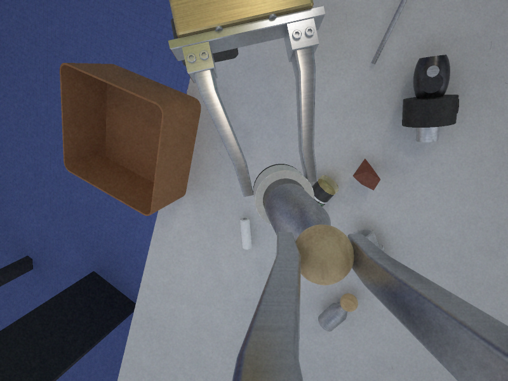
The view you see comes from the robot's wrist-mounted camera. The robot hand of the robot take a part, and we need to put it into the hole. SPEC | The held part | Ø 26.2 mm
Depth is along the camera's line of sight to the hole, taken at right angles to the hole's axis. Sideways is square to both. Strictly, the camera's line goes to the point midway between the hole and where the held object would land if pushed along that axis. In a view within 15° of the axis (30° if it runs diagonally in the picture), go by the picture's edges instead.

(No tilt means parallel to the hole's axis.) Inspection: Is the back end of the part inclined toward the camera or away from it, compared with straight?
The back end is inclined 5° away from the camera.
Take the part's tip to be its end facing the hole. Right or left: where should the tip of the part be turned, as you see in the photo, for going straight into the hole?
right
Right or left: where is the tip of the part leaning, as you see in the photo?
left
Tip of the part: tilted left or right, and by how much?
Left by 4°
